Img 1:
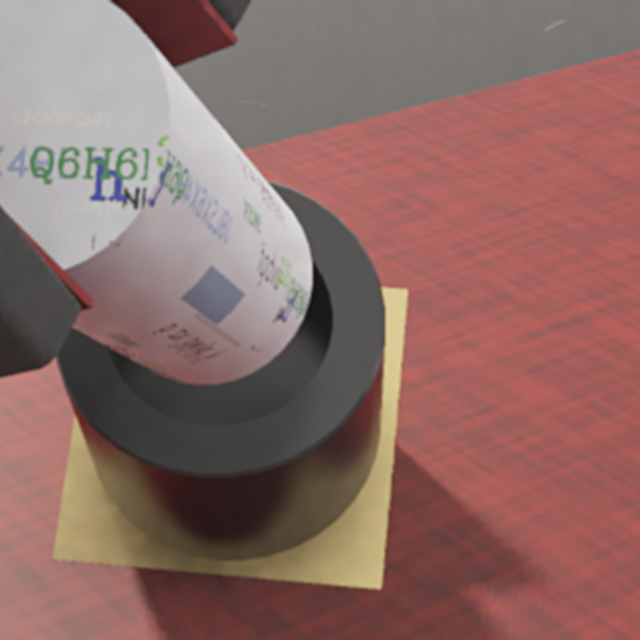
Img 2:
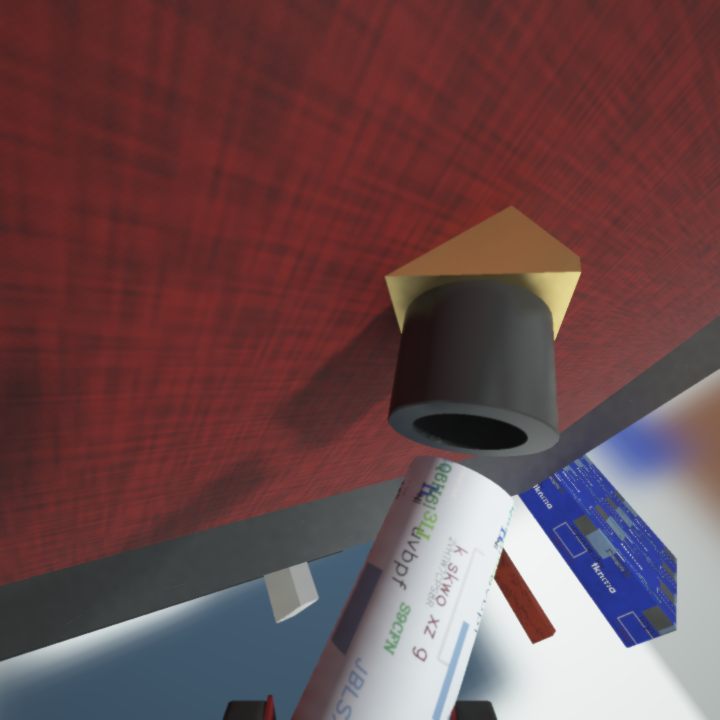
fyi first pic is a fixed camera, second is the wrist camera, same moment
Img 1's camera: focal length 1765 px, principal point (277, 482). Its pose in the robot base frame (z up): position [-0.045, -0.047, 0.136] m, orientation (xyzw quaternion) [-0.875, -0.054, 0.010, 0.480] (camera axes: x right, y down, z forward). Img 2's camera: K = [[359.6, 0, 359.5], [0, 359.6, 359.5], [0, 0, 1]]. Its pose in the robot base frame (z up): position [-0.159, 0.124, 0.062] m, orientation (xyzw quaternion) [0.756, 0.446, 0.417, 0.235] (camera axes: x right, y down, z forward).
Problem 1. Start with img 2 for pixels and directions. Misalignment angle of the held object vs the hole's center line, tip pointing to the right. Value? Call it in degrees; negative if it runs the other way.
+16
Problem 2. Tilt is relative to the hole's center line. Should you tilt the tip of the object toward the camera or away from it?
toward
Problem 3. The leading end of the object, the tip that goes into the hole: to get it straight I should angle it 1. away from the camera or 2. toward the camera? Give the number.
2
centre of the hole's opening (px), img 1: (219, 320)
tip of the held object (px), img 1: (206, 278)
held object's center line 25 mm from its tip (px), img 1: (146, 228)
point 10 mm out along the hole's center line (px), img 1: (213, 282)
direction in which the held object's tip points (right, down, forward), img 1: [0.20, 0.08, 0.98]
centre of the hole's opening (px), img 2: (467, 433)
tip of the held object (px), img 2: (460, 484)
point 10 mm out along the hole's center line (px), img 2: (464, 474)
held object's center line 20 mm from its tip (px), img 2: (426, 572)
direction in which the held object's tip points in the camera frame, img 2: [0.48, -0.75, 0.45]
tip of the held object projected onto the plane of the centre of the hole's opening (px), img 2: (463, 432)
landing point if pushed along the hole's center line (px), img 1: (214, 325)
